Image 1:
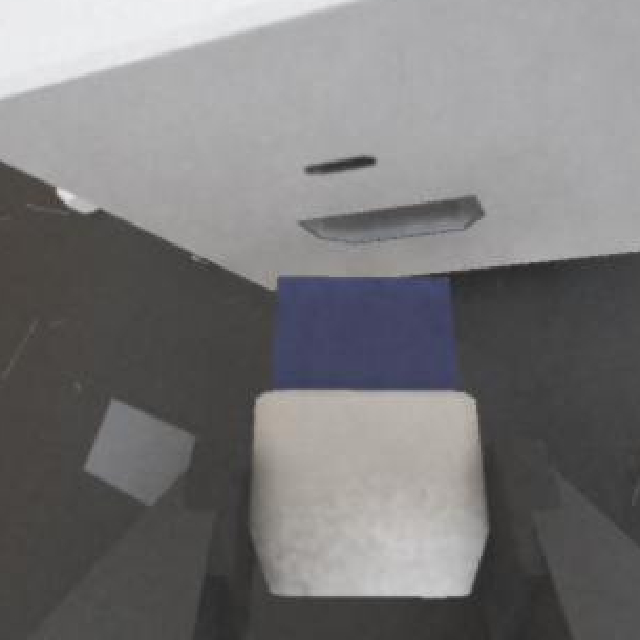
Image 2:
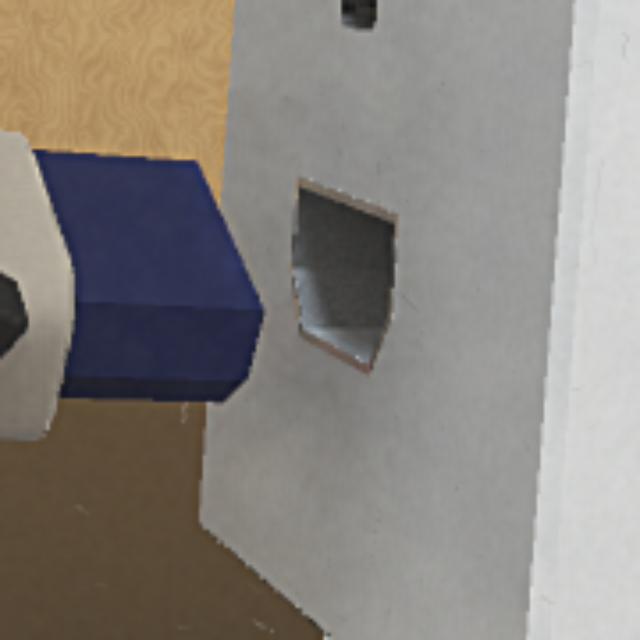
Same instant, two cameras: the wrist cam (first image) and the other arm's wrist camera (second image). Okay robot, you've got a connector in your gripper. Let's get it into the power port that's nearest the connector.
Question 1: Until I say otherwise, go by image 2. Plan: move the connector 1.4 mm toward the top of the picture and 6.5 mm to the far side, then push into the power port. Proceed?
Not yet. That move goes the wrong way. Roll the connector 23° counterclockwise, as seen from its tail end. Shift the connector 1.4 mm toward the top of the picture and 6.5 mm to the near side. Then guide it straight in.
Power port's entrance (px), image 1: (394, 223)
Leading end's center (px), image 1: (361, 287)
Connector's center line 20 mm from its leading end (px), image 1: (364, 442)
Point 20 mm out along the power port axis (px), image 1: (402, 371)
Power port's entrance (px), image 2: (339, 275)
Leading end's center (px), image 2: (217, 290)
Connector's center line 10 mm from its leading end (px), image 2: (95, 284)
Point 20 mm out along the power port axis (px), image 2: (90, 270)
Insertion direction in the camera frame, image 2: [0.90, 0.04, 0.43]
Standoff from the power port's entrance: 8.1 mm
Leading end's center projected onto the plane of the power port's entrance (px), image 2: (314, 291)
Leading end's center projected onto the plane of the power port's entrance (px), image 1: (359, 233)
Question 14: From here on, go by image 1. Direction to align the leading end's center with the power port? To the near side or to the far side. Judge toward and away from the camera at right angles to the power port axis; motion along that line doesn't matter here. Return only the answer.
Near side
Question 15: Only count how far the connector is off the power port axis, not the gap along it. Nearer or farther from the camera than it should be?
farther
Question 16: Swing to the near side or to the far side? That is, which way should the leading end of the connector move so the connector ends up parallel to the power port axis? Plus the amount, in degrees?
2° to the near side
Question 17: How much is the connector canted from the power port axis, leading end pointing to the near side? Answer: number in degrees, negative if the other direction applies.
-2
